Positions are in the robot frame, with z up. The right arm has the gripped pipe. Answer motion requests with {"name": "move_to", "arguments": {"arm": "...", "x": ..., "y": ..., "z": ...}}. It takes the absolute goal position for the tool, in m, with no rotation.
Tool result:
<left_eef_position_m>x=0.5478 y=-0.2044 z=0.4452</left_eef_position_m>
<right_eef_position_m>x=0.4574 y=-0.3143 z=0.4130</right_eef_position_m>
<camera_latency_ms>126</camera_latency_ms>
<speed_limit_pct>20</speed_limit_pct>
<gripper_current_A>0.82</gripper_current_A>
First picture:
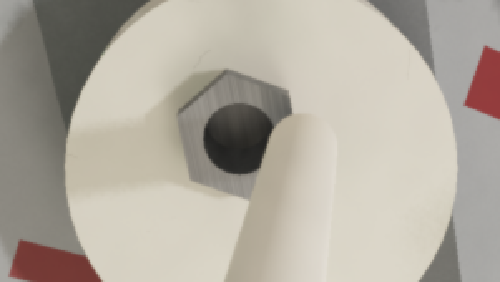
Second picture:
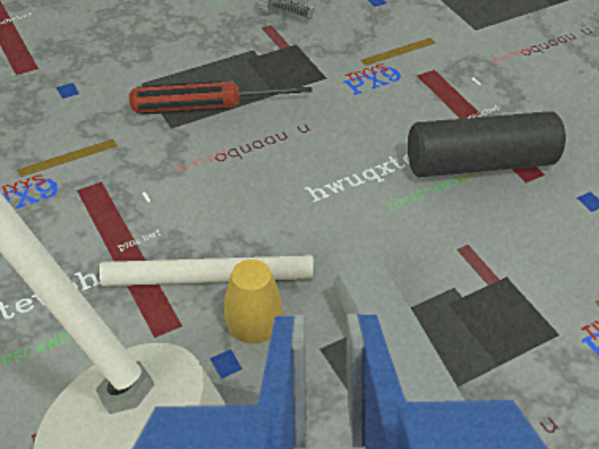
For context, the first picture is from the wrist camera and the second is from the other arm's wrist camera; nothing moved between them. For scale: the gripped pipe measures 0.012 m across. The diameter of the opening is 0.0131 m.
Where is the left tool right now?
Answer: x=0.5478 y=-0.2044 z=0.4452
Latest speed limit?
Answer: 20%
